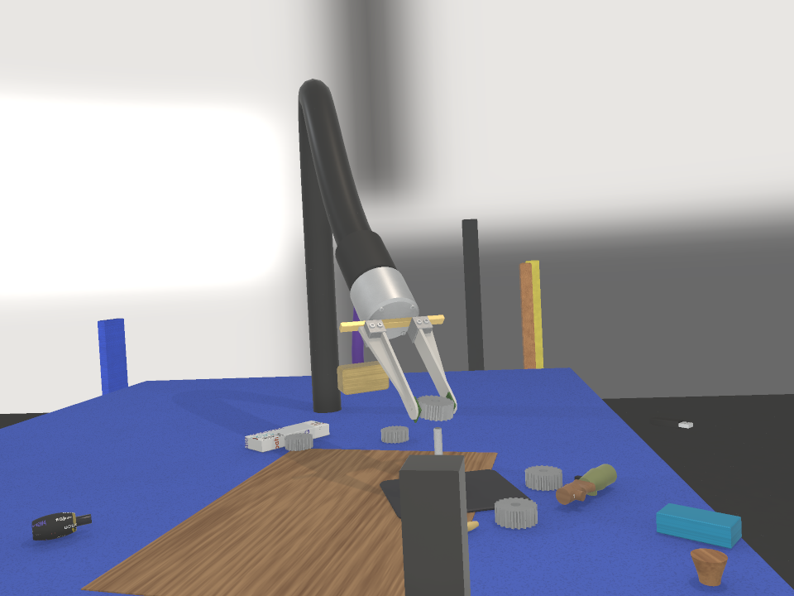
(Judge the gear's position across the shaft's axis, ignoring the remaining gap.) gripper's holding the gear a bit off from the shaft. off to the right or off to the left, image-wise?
to the left

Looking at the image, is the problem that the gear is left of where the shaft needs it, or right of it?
It's left of it.

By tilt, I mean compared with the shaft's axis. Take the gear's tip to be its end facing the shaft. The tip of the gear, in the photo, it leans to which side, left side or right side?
left

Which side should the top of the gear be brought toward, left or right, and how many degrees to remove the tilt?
Left, 7°

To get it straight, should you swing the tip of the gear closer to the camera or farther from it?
closer

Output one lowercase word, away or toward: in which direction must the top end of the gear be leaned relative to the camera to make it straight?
away

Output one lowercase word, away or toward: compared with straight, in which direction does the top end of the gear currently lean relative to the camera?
toward
